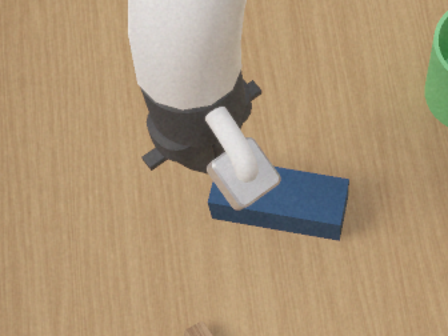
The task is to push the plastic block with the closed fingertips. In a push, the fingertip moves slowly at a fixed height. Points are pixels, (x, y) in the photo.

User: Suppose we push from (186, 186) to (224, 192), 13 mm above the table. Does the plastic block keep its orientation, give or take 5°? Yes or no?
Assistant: Yes
